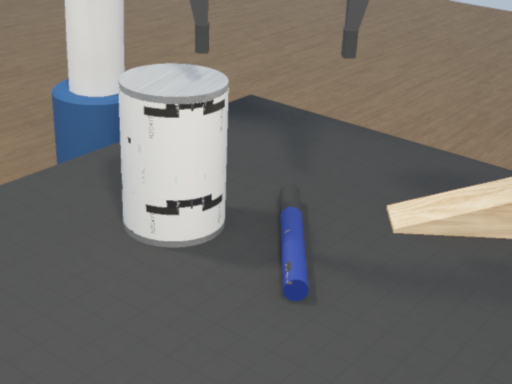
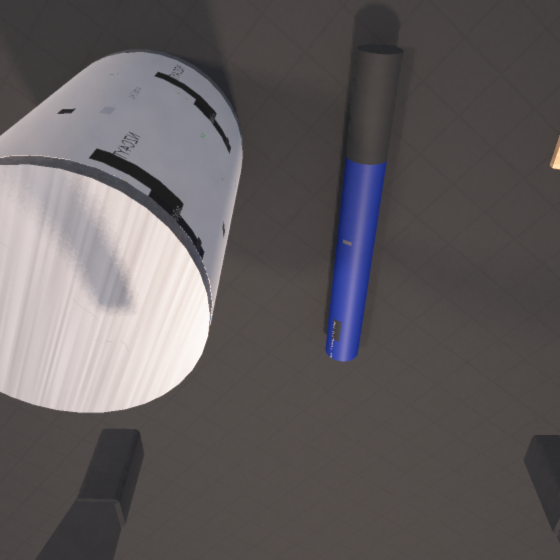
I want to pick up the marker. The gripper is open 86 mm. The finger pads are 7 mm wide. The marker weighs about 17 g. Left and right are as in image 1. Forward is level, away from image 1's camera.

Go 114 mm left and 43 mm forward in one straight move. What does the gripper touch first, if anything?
Nothing
